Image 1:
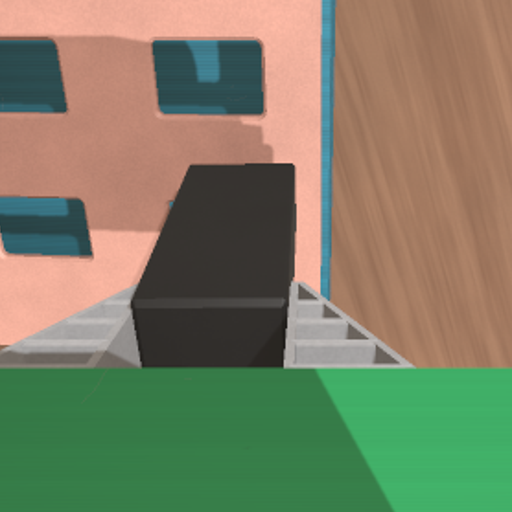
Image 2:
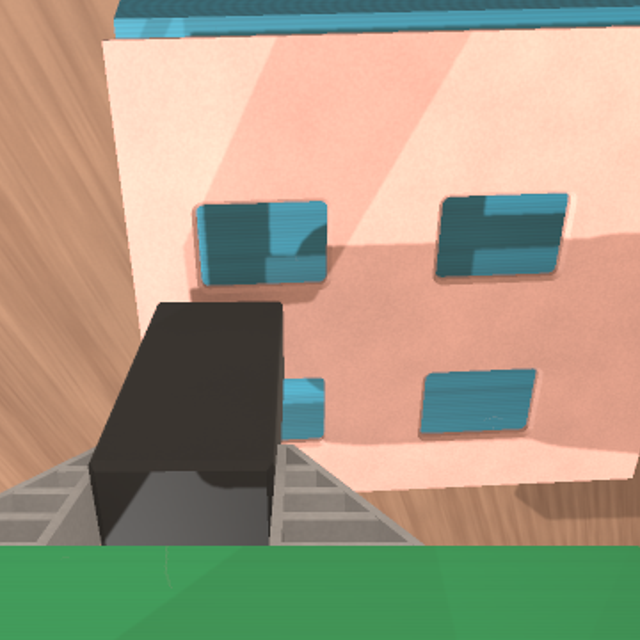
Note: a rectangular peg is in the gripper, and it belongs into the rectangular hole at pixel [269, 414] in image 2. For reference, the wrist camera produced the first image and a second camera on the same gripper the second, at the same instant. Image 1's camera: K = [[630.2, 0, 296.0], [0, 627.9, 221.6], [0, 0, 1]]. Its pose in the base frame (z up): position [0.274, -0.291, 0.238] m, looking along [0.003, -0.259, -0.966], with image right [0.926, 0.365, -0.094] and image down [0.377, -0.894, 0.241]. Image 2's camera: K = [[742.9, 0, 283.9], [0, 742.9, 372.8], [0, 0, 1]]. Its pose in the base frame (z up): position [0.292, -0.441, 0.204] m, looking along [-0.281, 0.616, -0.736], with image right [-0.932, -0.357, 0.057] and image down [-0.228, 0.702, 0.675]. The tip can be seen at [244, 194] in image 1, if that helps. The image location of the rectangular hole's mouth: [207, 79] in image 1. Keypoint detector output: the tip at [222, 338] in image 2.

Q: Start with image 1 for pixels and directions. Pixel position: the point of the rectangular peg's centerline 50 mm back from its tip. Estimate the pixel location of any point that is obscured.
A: [221, 298]
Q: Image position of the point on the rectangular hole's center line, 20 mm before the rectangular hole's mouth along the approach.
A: [188, 97]
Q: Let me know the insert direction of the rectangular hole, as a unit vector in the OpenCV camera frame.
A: [0.09, -0.43, 0.90]
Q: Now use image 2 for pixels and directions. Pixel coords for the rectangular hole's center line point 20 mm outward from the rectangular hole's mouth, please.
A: [272, 461]
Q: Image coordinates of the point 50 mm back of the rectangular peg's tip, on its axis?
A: [195, 461]
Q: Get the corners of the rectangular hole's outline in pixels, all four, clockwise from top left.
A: [209, 384], [325, 379], [324, 443], [214, 448]
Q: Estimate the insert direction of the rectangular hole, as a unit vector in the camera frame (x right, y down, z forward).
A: [-0.05, -0.52, 0.85]
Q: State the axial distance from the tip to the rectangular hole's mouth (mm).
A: 10.3 mm
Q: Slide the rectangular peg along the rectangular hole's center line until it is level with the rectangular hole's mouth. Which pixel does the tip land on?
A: [223, 318]
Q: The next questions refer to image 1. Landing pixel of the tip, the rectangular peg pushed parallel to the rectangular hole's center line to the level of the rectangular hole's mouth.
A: [250, 180]
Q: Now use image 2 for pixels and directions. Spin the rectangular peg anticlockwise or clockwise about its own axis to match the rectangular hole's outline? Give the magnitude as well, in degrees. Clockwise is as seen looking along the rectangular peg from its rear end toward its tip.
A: 0.0 deg
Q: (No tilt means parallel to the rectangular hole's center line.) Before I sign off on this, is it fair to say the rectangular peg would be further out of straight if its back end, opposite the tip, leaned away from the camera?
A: No
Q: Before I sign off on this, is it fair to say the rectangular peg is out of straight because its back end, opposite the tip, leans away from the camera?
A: No
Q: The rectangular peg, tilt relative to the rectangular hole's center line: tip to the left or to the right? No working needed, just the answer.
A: Right
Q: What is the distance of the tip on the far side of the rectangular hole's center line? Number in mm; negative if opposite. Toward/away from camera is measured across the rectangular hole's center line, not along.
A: -29.2
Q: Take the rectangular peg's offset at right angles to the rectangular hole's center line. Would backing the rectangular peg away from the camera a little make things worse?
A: No
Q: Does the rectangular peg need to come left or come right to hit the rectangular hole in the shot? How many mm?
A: Right, 11.2 mm
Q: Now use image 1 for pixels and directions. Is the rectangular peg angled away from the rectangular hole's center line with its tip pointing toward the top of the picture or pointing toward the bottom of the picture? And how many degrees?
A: Up, 2.9 deg
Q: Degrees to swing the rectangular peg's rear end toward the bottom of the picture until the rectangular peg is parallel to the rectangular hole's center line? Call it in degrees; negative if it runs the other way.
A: -2.9
